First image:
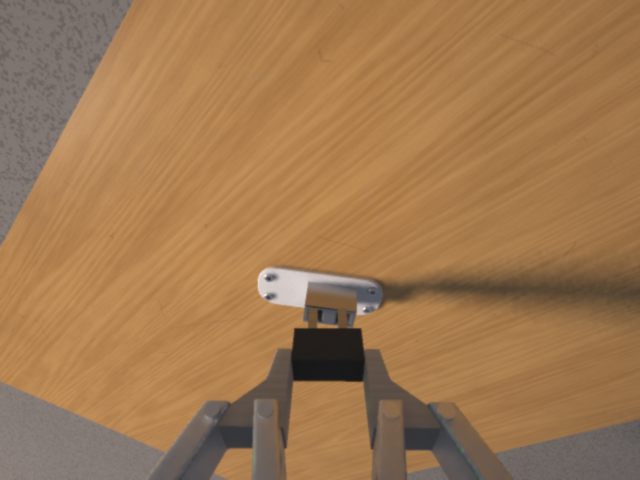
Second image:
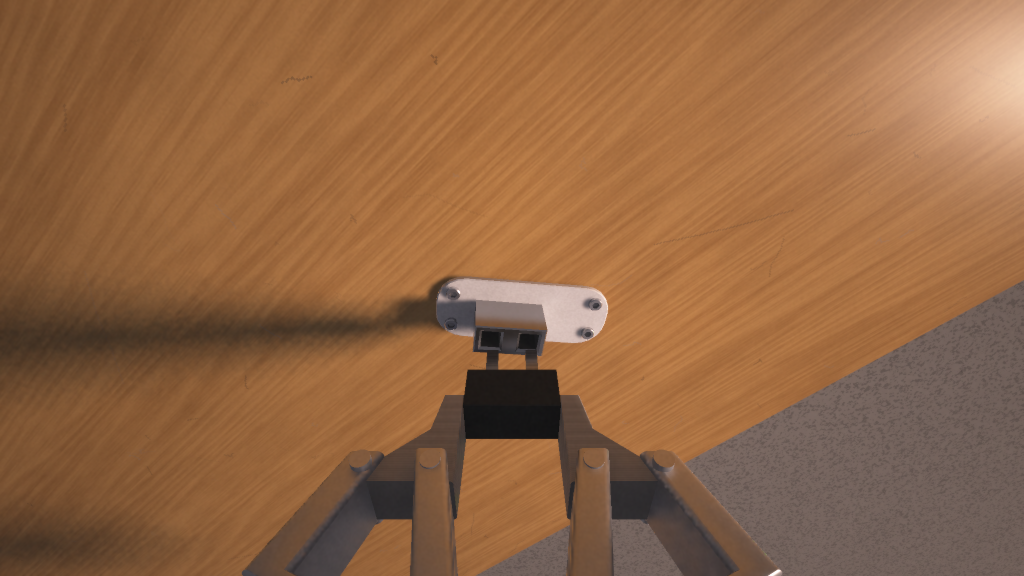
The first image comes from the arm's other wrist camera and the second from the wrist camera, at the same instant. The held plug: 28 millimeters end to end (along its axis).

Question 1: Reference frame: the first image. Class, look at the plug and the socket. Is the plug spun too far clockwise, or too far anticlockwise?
anticlockwise

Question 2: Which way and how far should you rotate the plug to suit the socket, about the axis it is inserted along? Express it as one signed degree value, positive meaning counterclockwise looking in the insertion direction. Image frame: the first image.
-7°

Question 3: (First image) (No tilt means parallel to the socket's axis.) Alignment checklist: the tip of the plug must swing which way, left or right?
right

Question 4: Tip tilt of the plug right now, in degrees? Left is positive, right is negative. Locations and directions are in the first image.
+3°

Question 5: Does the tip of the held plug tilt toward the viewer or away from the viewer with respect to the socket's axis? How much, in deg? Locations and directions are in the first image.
0°

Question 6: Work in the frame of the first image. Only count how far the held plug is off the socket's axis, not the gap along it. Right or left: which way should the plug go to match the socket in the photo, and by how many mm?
Right, 1 mm

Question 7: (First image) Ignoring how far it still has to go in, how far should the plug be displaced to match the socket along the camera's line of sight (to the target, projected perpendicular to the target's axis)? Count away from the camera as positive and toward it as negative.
+4 mm

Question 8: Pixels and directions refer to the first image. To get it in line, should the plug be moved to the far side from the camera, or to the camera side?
To the far side from the camera, 4 mm.
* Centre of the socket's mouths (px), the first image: (329, 317)
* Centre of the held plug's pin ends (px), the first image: (327, 311)
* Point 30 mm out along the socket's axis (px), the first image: (325, 383)
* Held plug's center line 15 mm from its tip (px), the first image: (327, 340)
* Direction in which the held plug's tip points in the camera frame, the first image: [0.02, -0.56, 0.83]
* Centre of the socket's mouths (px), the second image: (509, 342)
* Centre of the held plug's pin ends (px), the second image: (511, 354)
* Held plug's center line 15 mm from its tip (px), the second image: (511, 388)
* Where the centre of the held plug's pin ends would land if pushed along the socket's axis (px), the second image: (511, 353)
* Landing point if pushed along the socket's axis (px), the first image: (327, 309)

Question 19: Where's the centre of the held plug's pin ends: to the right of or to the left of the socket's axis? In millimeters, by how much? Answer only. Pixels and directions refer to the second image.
0 mm
